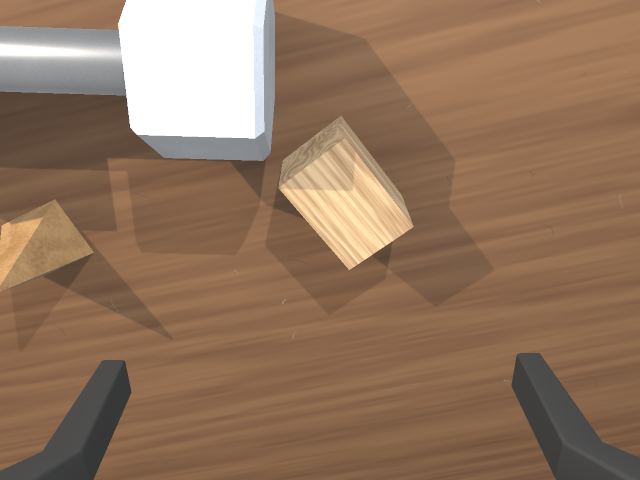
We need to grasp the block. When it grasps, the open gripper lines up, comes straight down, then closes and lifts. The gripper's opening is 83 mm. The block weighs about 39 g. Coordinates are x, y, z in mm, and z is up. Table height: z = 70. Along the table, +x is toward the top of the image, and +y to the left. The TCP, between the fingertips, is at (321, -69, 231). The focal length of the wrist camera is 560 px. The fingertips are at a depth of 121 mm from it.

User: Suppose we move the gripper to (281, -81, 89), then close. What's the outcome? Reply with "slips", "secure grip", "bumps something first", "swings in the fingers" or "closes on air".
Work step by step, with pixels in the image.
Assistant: Open fingertips: (256, 245) and (431, 242)
Their height above the table: 19 mm
Way in: clear.
The fingers overlap it by 18 mm from their tips.
They meet a corner or a slope.
That's too steep for friction to hold.
Answer: slips
